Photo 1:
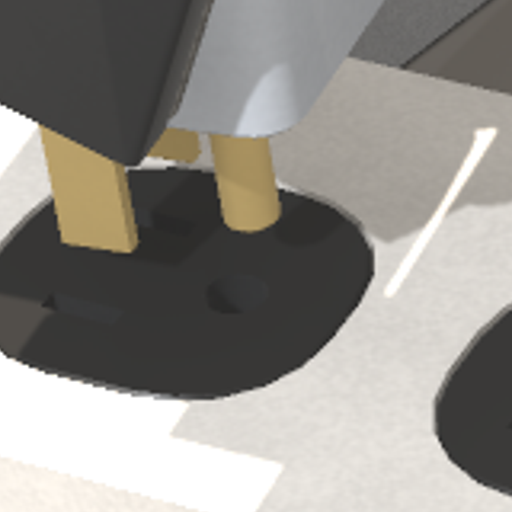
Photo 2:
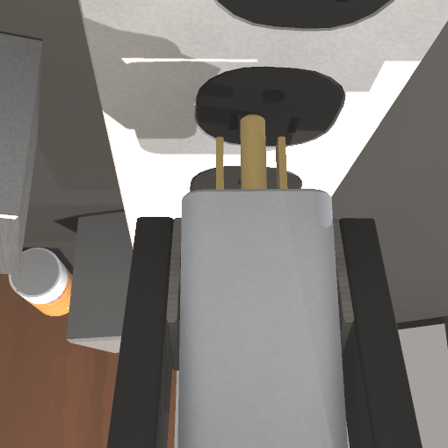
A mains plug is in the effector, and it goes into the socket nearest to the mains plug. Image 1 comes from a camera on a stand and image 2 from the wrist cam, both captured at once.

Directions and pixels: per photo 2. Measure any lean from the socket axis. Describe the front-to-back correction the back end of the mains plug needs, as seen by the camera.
Leaning toward the camera
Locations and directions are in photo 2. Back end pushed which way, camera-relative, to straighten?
Toward the camera.
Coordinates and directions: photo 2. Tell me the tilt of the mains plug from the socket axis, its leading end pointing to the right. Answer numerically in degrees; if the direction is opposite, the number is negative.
-1
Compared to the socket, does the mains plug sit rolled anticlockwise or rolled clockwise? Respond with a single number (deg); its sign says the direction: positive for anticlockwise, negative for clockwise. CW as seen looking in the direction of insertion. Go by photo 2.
4
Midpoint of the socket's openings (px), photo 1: [173, 278]
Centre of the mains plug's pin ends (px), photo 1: [188, 209]
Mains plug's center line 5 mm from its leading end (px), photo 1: [179, 160]
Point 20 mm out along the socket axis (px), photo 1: [149, 83]
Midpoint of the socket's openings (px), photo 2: [267, 111]
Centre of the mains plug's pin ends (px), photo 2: [251, 131]
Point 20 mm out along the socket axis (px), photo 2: [269, 202]
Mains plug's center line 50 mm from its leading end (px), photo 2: [256, 390]
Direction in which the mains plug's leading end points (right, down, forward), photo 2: [-0.01, -0.95, 0.31]
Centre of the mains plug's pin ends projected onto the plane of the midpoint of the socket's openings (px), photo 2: [251, 110]
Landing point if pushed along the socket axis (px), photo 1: [194, 254]
